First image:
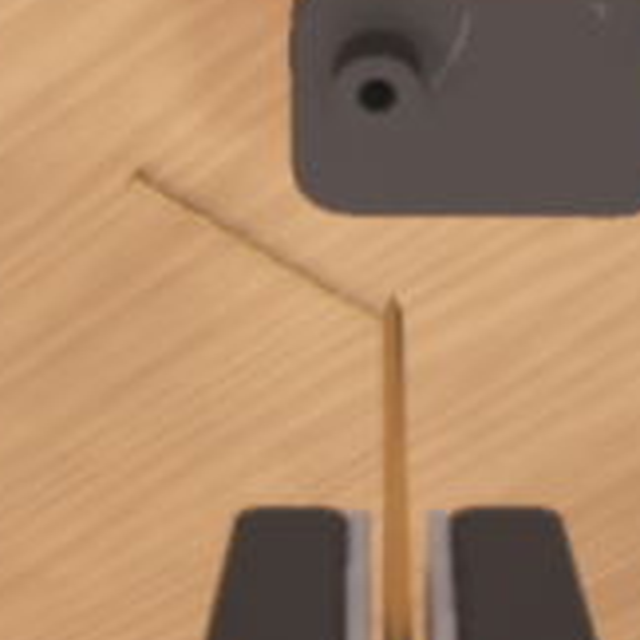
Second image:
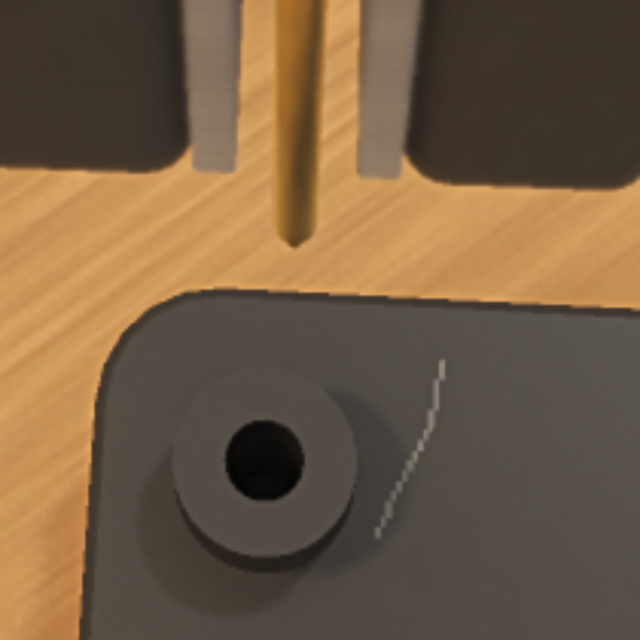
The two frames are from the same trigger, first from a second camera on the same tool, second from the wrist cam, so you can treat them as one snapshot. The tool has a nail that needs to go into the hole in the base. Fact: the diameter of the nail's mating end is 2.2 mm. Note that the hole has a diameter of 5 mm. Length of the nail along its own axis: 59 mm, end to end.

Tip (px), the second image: (294, 245)
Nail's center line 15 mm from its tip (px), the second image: (297, 132)
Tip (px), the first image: (392, 296)

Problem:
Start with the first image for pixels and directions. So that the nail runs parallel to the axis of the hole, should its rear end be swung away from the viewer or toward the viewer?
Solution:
Away
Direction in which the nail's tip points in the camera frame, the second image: [0.02, 0.54, 0.84]

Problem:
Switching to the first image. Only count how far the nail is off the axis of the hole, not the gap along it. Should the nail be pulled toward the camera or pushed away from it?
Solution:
pushed

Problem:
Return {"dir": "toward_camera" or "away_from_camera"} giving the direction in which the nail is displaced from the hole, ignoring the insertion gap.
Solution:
{"dir": "toward_camera"}
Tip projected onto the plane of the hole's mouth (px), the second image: (288, 415)
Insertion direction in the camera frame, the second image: [0.02, 0.45, 0.89]
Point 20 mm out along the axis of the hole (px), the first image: (377, 185)

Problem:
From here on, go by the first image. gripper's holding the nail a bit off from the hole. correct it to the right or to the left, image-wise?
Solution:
to the left

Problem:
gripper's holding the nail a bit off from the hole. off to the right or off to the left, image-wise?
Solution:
to the right
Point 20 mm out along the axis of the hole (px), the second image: (264, 397)
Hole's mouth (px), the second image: (264, 460)
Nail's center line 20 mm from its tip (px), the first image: (394, 417)
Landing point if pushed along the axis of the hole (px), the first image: (388, 76)
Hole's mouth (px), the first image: (377, 96)

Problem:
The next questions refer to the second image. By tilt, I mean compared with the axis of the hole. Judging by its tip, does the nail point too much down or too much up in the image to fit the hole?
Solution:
down

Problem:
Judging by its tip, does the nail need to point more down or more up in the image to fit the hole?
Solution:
up
